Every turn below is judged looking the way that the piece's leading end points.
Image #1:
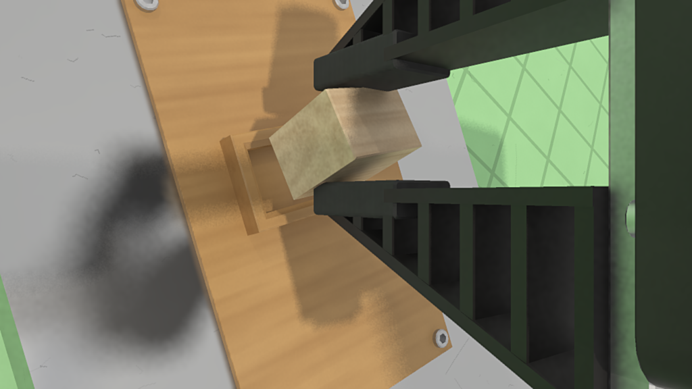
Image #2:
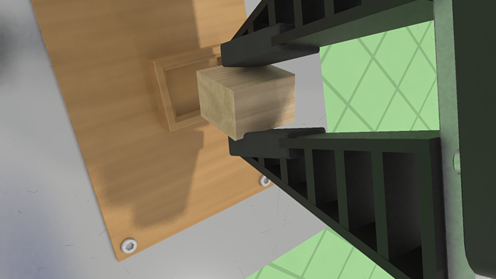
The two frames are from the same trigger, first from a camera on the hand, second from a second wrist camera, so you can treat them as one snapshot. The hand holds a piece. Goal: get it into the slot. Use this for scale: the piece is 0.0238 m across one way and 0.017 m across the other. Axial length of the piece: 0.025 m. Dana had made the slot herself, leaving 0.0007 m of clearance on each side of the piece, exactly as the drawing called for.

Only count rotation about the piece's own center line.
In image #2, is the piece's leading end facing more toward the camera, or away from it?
Away
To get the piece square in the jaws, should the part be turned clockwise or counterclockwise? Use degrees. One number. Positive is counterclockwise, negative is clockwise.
-11
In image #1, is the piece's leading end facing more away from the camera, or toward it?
Away
